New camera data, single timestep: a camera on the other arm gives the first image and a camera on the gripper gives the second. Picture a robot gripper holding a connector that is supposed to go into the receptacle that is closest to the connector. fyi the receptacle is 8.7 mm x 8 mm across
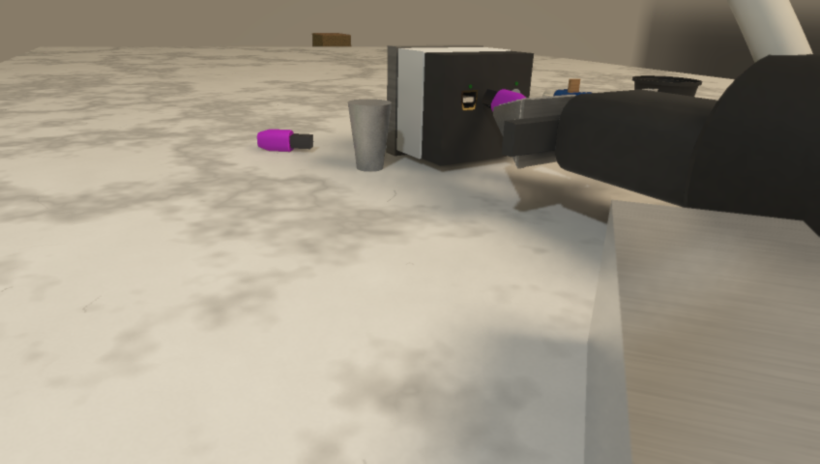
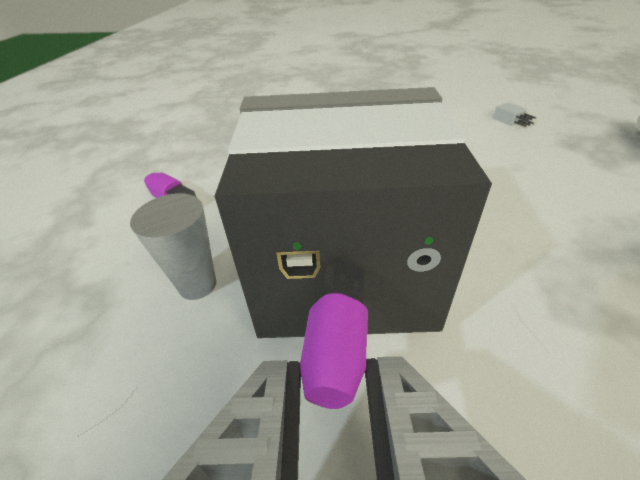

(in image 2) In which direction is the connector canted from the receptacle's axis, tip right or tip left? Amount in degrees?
8° right
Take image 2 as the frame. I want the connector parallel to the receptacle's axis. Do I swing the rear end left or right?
Right
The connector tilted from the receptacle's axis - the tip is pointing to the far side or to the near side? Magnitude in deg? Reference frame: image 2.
1° to the near side
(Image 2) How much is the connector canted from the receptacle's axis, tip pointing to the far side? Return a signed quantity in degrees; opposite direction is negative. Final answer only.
-1
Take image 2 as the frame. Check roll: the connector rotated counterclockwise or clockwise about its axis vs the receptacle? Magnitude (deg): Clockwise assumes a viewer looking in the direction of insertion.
31° clockwise
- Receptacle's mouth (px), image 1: [469, 100]
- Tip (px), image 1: [488, 99]
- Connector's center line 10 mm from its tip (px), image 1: [499, 102]
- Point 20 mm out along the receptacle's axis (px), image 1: [495, 105]
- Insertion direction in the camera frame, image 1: [-0.54, -0.33, 0.78]
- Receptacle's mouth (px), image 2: [299, 265]
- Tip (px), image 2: [342, 270]
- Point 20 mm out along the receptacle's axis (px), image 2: [296, 334]
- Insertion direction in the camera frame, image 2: [-0.01, -0.67, 0.74]
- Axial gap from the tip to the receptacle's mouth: 3 mm
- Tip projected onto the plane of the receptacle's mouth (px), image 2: [342, 262]
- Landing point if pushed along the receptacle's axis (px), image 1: [485, 98]
